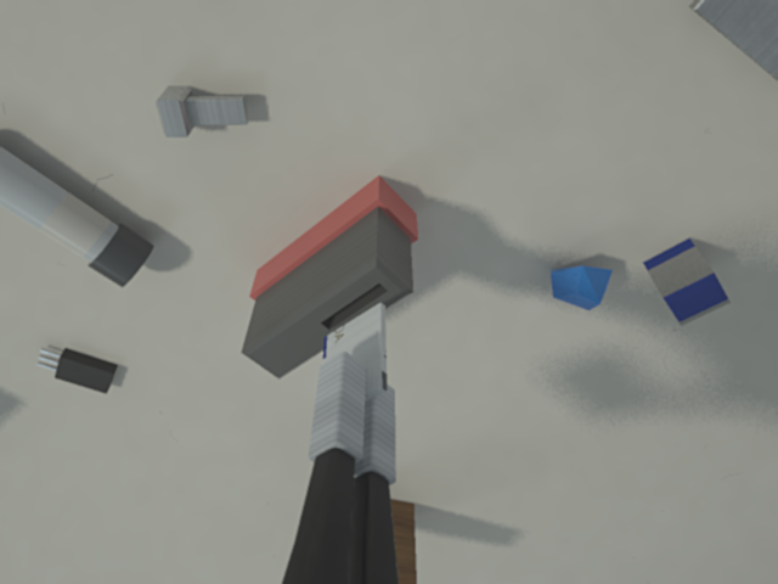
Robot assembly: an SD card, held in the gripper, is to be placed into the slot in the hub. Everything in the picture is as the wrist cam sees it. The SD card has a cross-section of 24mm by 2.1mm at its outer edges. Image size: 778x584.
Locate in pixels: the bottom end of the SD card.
[354, 321]
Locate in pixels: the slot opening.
[353, 307]
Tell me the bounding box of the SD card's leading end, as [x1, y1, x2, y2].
[324, 302, 385, 340]
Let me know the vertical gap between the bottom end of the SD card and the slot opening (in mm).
8
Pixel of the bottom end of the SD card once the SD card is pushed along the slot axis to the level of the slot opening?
[355, 304]
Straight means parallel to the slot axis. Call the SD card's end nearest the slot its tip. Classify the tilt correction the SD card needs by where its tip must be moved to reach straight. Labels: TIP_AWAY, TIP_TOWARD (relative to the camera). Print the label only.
TIP_AWAY
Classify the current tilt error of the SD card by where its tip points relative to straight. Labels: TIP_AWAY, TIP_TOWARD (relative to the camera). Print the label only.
TIP_TOWARD
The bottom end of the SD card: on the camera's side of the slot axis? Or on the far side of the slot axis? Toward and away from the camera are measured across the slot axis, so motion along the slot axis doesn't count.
Camera's side
